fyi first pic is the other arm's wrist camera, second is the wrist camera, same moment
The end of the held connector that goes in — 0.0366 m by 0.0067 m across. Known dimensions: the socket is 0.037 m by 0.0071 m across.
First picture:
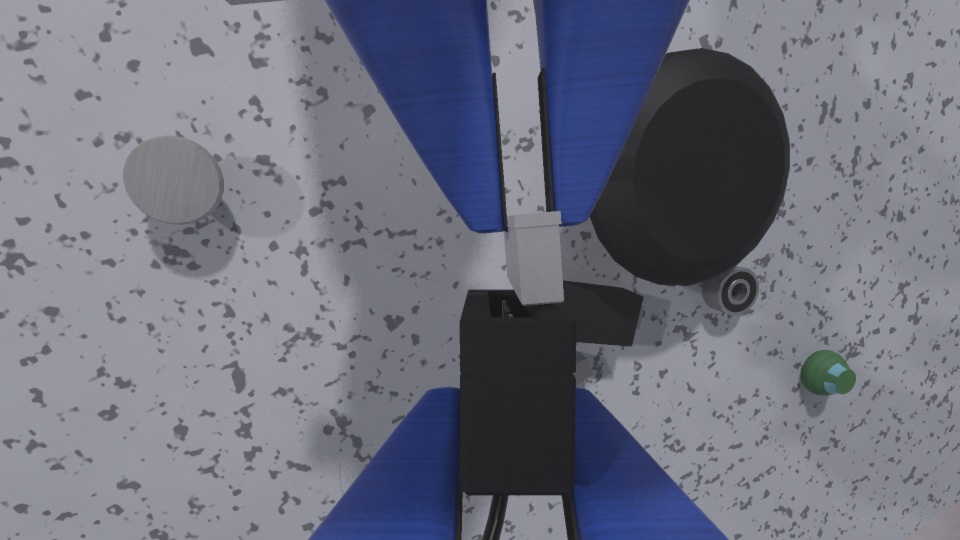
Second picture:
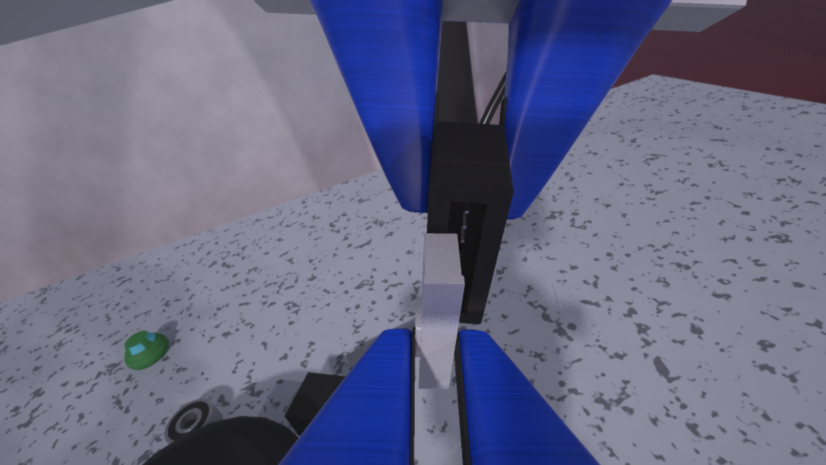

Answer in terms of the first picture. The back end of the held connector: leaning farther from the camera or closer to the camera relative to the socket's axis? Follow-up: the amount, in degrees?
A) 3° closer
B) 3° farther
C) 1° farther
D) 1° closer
A
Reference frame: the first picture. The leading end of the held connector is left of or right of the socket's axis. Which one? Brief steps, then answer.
Leading end at [530, 288], socket at [508, 301]
Gap along the axis ≈ 1.7 mm
Pushed straight in, it lands at [529, 296]
Its miss has a component of 21.9 px right
Scale that way ≈ 5.26 px/mm
Offset = 21.9 / 5.26 = 4.2 mm
Final answer: right
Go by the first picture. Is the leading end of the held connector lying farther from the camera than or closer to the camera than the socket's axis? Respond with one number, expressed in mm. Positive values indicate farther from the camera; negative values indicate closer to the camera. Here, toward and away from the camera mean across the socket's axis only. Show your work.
The first picture: leading end at [530, 288], socket at [508, 301]
The second picture: leading end at [435, 290], socket at [459, 265]
Let g be the gap along the axis, d the offset away from the first picture's camera, and s the offset to the right in the first picture
s ≈ 4.2 mm
In the first picture it looks 2.7 mm out along the axis: 0.99 g + 0.12 d = 2.7
In the second picture it looks 6.1 mm out along the axis: 0.75 g + 0.65 d - 0.11 s = 6.1
Solving: g = 1.7 mm, d = 8.1 mm
Final answer: 8.1
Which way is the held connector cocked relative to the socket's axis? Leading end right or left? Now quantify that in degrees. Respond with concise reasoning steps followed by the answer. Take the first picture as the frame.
Leading end at [530, 288]
10 mm back along its center line: [526, 238]
If it were straight, that would be at [530, 237]
The difference has a component of 4.1 px left
At about 5.09 px/mm, that's 4.1 / 5.09 = 0.8 mm
Its back end leans asin(0.8 / 10) = 5° that way, so its leading end points right
Final answer: right, 5°
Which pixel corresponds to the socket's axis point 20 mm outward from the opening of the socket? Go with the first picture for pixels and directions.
[508, 191]
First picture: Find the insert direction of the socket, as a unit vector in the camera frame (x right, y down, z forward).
[0.00, 1.00, 0.05]
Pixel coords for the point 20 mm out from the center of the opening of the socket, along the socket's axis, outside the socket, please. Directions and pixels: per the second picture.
[458, 345]
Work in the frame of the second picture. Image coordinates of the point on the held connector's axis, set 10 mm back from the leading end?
[437, 326]
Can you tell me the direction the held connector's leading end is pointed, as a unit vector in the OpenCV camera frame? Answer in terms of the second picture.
[0.01, -0.66, 0.75]
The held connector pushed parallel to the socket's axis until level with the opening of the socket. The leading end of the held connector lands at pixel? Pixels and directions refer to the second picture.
[436, 285]
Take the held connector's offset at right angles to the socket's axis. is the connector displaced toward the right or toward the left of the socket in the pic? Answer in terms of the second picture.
toward the left
